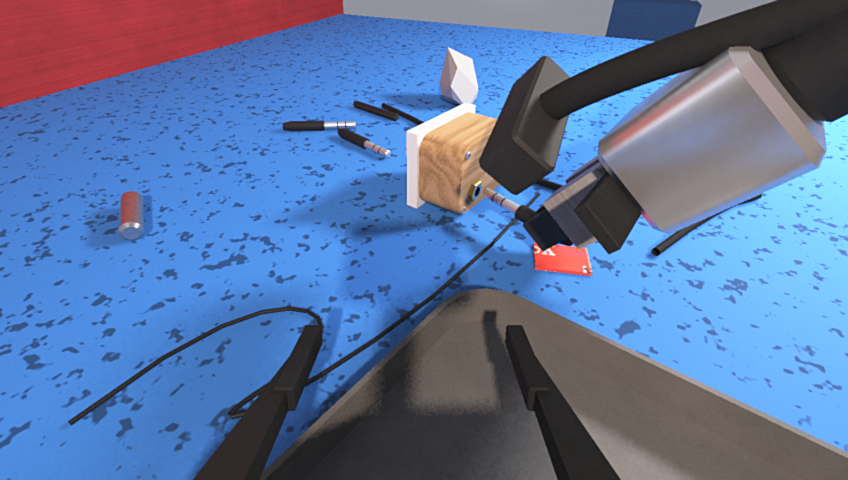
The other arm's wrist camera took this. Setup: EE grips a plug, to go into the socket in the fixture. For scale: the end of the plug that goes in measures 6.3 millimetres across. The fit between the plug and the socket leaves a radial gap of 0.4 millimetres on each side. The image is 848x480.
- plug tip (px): (485, 191)
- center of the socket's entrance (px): (477, 191)
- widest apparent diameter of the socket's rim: 11 px
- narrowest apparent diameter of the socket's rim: 4 px
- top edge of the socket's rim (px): (479, 186)
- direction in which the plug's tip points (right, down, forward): [-0.61, -0.47, 0.63]
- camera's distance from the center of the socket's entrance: 29.2 cm
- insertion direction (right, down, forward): [-0.81, -0.35, 0.47]
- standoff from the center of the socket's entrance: 7 mm
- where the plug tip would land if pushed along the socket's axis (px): (475, 188)
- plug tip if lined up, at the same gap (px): (486, 195)
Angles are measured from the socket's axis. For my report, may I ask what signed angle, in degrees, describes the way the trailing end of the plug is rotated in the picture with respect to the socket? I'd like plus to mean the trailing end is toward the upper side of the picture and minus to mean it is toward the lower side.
-9°
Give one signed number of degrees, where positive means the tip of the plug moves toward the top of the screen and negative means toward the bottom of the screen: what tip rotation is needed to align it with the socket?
-9
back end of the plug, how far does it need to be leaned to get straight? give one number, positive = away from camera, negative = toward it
+14°
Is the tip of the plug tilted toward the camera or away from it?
away
